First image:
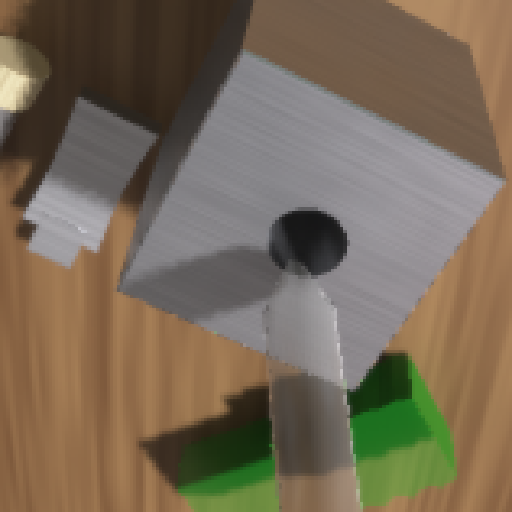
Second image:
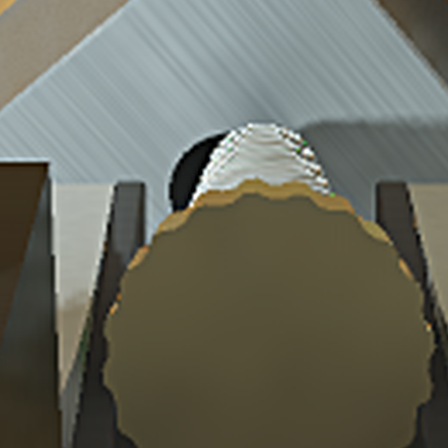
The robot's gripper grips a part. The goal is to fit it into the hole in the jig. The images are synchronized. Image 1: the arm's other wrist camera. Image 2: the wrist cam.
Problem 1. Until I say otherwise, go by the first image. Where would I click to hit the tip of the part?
[294, 266]

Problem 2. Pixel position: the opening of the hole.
[307, 243]

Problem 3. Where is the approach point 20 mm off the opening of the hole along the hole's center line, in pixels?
[301, 337]

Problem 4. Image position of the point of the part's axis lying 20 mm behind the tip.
[307, 392]

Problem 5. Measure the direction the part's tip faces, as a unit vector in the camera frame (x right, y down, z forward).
[-0.12, -0.75, 0.65]

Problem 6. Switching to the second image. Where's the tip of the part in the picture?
[262, 174]

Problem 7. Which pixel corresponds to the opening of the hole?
[231, 192]

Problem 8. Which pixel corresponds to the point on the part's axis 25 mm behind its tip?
[263, 197]

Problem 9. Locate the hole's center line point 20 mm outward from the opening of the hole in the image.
[230, 286]

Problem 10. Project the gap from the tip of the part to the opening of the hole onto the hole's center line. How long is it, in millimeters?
1.1 mm

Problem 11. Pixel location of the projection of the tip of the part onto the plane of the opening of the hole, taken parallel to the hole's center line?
[262, 169]

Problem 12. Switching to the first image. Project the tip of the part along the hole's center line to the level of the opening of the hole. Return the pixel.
[294, 261]

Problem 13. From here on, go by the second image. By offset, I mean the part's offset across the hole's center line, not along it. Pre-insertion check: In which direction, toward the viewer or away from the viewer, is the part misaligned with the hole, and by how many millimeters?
Toward the viewer, 2.0 mm

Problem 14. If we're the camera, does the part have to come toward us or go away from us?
away from us

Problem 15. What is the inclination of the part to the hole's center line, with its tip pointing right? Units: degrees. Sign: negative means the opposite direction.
0

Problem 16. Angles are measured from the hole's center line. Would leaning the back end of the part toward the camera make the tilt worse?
Yes

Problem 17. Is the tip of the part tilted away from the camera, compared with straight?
Yes
